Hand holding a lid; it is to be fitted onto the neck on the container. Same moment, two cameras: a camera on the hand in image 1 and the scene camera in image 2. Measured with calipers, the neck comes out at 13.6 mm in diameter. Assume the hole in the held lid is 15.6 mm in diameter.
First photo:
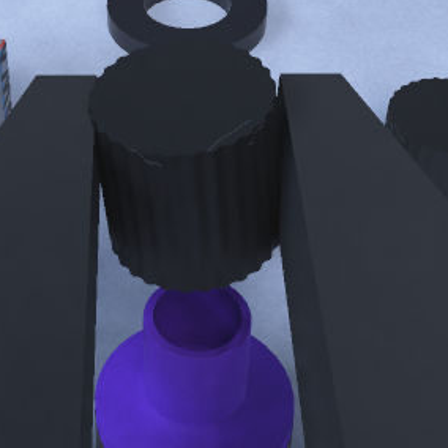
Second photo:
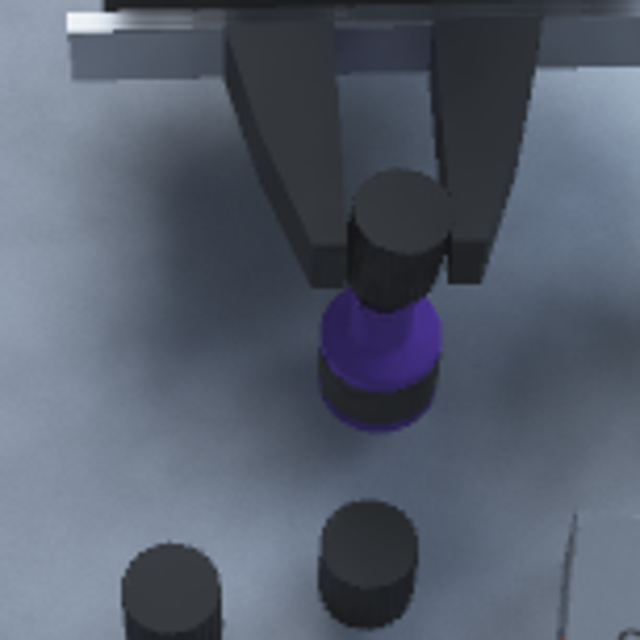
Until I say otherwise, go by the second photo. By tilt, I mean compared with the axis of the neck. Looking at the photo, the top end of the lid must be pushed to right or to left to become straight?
left

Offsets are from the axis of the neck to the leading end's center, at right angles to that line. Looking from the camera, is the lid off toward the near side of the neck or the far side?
Near side

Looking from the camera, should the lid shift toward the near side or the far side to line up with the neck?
Far side

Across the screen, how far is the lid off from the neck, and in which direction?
0.7 mm to the right
